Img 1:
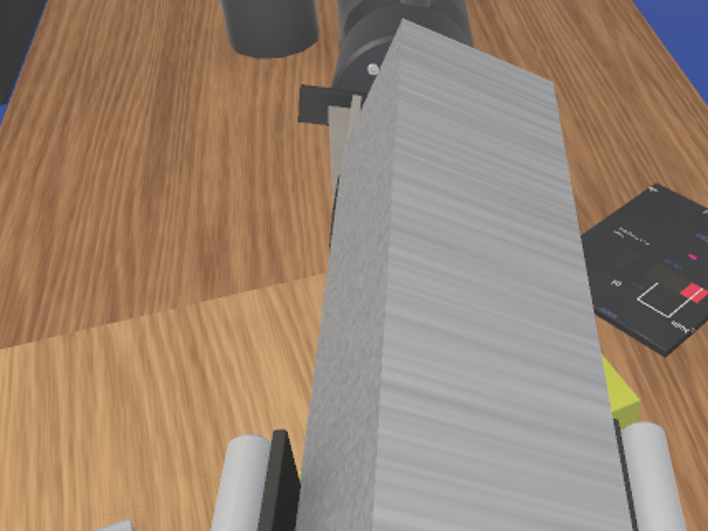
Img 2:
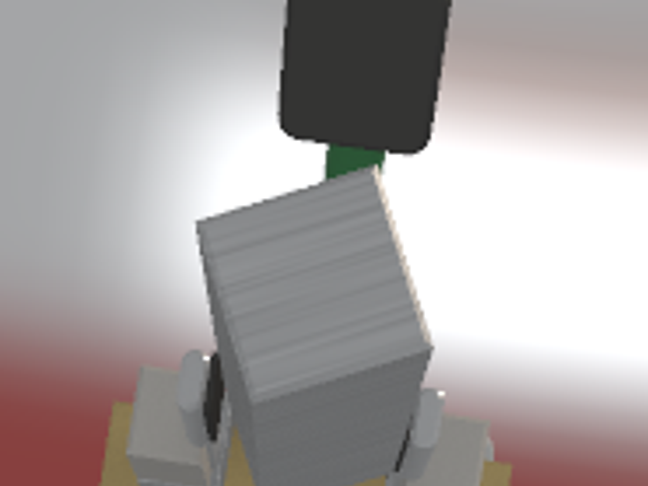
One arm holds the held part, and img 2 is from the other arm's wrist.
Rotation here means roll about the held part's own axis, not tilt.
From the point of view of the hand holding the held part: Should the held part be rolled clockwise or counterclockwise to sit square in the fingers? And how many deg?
counterclockwise, 26°

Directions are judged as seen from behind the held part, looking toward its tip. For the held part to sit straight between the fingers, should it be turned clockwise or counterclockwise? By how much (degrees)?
counterclockwise, 26°

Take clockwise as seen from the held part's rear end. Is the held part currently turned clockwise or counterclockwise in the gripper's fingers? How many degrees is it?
clockwise, 26°

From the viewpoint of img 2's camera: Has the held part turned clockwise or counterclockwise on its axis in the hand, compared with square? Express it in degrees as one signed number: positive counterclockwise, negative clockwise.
+26
